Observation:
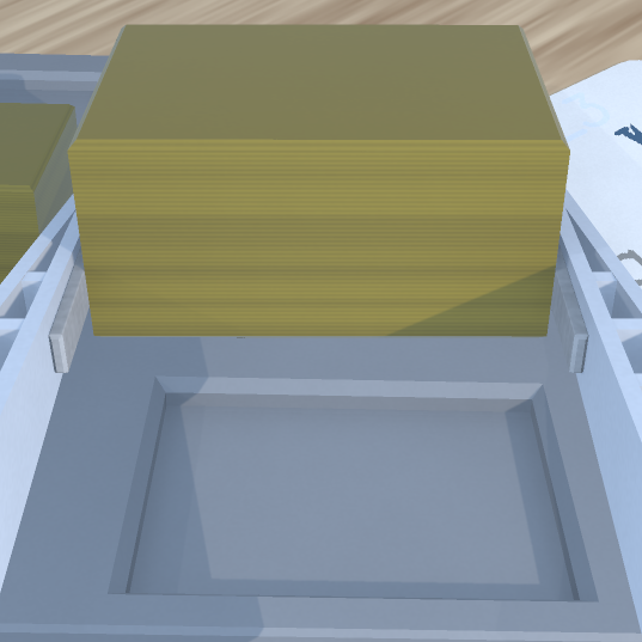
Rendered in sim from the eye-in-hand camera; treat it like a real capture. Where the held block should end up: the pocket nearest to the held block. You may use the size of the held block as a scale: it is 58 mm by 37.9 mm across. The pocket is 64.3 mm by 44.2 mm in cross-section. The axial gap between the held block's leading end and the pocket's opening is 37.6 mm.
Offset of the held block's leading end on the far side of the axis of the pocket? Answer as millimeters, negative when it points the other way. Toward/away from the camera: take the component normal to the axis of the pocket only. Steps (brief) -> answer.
Leading end at (321, 260), pocket at (351, 476)
Gap along the axis ≈ 37.6 mm
Pushed straight in, it lands at (317, 458)
Its miss has a component of 16.2 px away from the camera
Scale that way ≈ 4.38 px/mm
Offset = 16.2 / 4.38 = 3.7 mm
Final answer: 3.7
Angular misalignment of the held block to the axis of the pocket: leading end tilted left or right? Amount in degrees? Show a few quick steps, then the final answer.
Leading end at (321, 260)
20 mm back along its center line: (321, 135)
If it were straight, that would be at (324, 134)
The difference has a component of 3.6 px left
At about 7.49 px/mm, that's 3.6 / 7.49 = 0.5 mm
Its back end leans asin(0.5 / 20) = 1° that way, so its leading end points right
Final answer: right, 1 degree
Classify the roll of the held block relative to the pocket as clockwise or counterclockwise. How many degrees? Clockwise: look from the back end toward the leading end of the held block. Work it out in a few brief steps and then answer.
Across its leading end, its midline runs from (125, 260) to (518, 261)
Matched to the pocket, that would run from (125, 260) to (517, 260)
So it's rolled about 0°
Final answer: 0 degrees
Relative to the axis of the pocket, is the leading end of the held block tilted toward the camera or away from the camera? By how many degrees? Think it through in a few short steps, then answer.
Leading end at (321, 260)
20 mm back along its center line: (321, 135)
If it were straight, that would be at (324, 134)
The difference has a component of 1.1 px toward the camera
At about 3.3 px/mm, that's 1.1 / 3.3 = 0.3 mm
Its back end leans asin(0.3 / 20) = 1° that way, so its leading end points away from the camera
Final answer: away, 1 degree
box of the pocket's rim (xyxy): [124, 383, 582, 590]
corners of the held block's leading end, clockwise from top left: (144, 197), (501, 197), (537, 337), (103, 337)
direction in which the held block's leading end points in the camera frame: [0.00, 0.85, 0.53]
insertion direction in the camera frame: [-0.03, 0.86, 0.51]
